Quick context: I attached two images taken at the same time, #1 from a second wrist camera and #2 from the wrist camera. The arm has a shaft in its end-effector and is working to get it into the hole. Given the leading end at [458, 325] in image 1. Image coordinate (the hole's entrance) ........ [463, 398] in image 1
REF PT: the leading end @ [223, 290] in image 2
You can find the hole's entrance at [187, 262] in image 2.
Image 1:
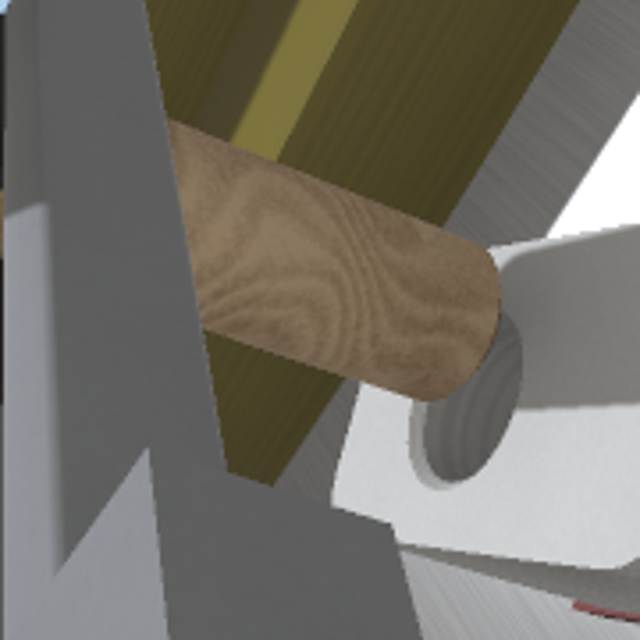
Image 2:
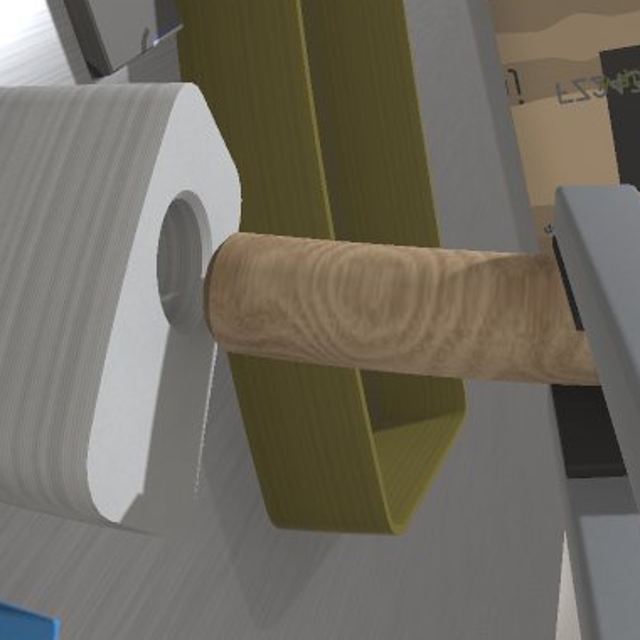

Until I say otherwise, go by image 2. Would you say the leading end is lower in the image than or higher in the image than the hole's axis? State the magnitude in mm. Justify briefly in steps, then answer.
Leading end at [223, 290], hole at [187, 262]
Gap along the axis ≈ 3.7 mm
Pushed straight in, it lands at [201, 289]
Its miss has a component of 25.8 px down in the image
Scale that way ≈ 6.42 px/mm
Offset = 25.8 / 6.42 = 4.0 mm
=> 4.0 mm lower
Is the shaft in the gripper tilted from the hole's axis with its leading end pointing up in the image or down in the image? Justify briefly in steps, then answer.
Leading end at [223, 290]
50 mm back along its center line: [544, 319]
If it were straight, that would be at [544, 297]
The difference has a component of 20.8 px down in the image
At about 6.66 px/mm, that's 20.8 / 6.66 = 3.1 mm
Its rear end leans asin(3.1 / 50) = 4° that way, so its leading end points up in the image
=> Up
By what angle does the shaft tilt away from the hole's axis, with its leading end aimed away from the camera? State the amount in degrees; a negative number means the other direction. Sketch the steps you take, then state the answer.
If it were straight, the shaft would be seen about 70° from end-on
It's seen about 66° from end-on
Its rear end leans 70 - 66 = 4° closer to the camera, so its leading end points farther from the camera
=> +4
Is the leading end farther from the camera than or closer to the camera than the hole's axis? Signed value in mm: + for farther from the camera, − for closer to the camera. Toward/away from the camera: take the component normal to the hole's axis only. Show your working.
Image 2: leading end at [223, 290], hole at [187, 262]
Image 1: leading end at [458, 325], hole at [463, 398]
Let g be the gap along the axis, d the offset away from image 2's camera, and s the offset downward in image 2
s ≈ 4.0 mm
In image 2 it looks 5.9 mm out along the axis: 0.92 g + 0.39 d - 0.01 s = 5.9
In image 1 it looks -7.6 mm across the axis (down is positive): -0.81 d - 0.59 s = -7.6
Solving: g = 3.7 mm, d = 6.5 mm
=> +6.5
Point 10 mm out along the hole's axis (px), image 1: [392, 373]
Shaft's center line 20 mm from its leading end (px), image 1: [317, 274]
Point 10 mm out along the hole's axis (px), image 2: [248, 265]
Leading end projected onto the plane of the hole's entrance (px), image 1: [483, 335]
